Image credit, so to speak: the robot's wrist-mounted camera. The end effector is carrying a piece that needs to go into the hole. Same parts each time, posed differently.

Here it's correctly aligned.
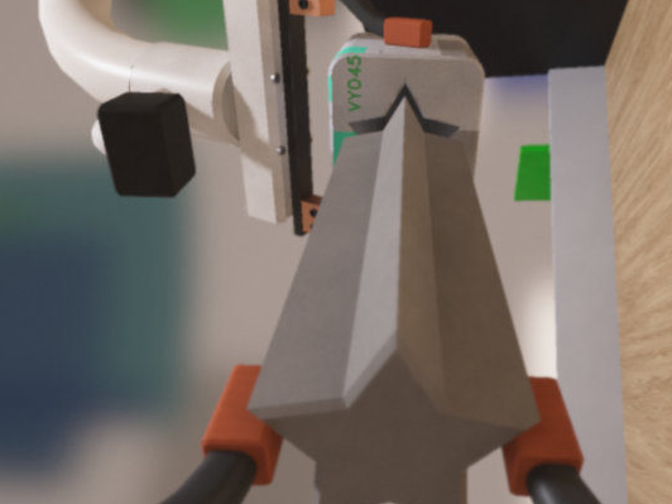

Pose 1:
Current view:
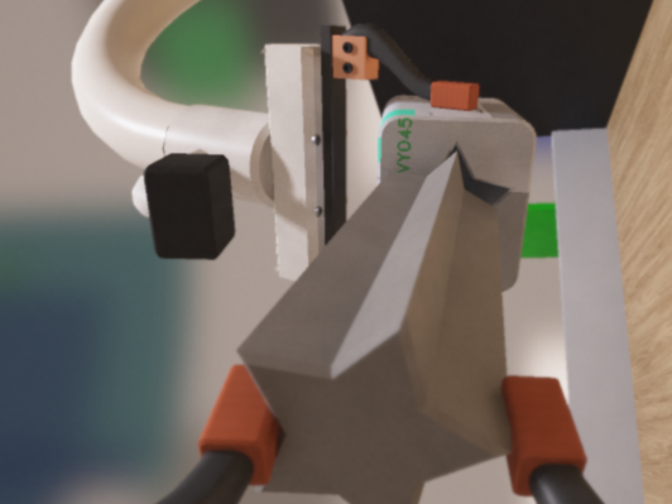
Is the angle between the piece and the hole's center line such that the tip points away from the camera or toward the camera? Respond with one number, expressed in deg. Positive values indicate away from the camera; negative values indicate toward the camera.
5
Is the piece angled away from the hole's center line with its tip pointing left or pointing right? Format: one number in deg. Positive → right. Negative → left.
7
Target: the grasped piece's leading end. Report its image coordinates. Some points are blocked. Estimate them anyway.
(437, 206)
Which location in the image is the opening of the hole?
(451, 205)

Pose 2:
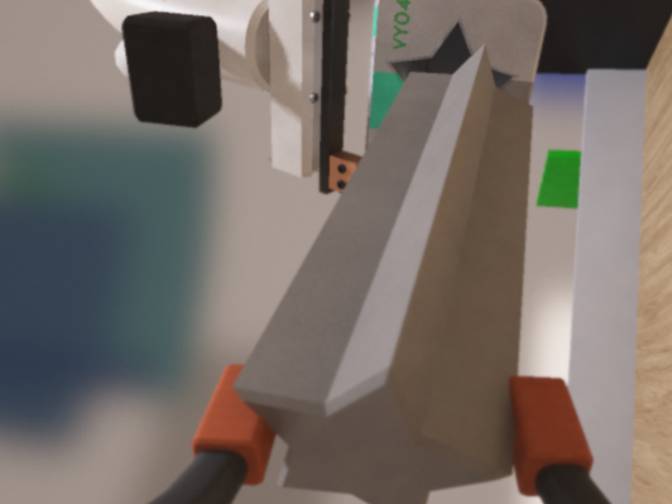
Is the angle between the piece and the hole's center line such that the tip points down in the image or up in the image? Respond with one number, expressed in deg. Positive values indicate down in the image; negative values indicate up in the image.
-9
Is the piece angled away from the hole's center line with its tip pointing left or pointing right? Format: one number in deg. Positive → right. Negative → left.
7
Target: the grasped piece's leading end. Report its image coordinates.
(466, 106)
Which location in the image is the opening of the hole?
(448, 90)

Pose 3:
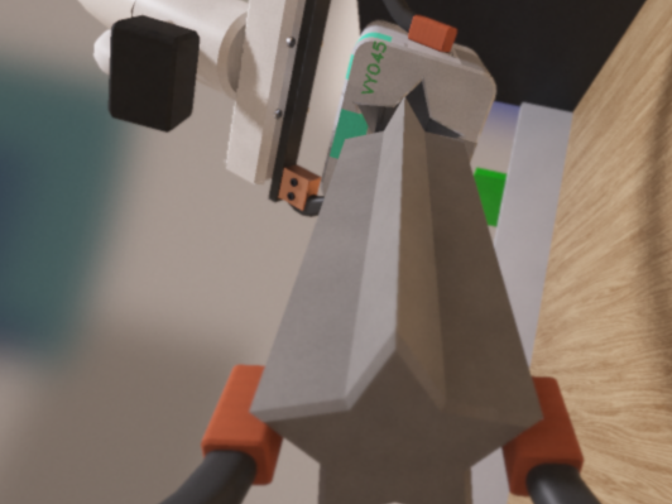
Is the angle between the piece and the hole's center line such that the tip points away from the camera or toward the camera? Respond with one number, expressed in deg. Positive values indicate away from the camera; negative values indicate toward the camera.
0
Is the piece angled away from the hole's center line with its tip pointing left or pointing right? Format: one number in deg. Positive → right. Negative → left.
0
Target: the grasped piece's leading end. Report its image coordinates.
(404, 157)
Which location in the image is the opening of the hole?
(404, 137)

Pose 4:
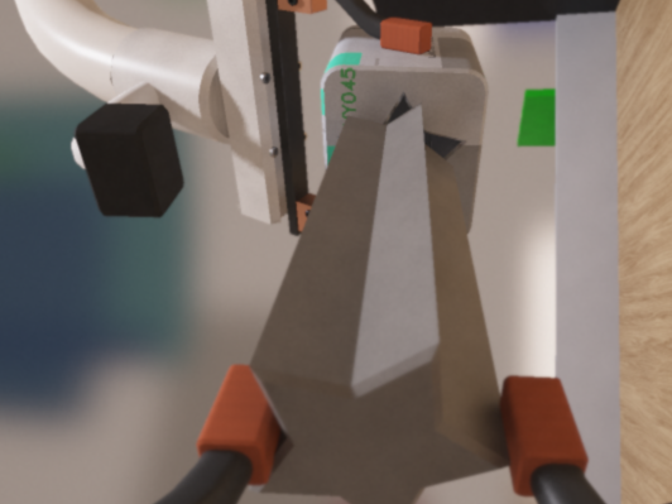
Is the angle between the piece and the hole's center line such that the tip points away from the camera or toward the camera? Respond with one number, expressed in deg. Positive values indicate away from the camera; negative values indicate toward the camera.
6
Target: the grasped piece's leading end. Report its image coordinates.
(393, 156)
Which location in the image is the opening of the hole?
(401, 158)

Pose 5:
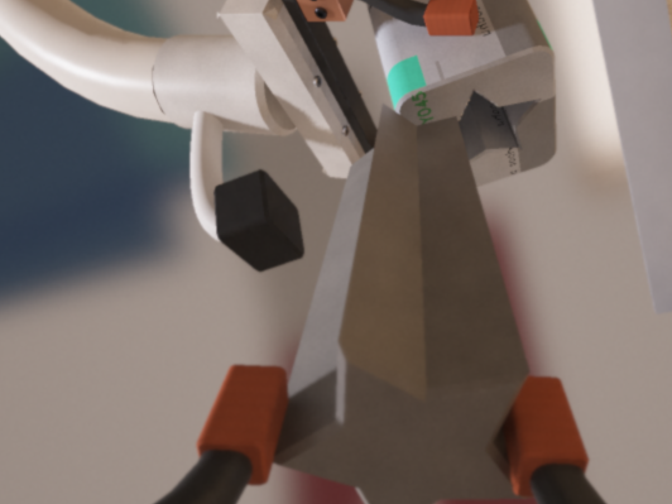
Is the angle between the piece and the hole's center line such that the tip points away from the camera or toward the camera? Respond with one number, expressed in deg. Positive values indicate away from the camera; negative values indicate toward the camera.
34
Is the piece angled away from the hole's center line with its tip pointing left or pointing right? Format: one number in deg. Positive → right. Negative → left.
2
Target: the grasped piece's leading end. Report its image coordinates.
(410, 157)
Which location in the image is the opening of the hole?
(482, 132)
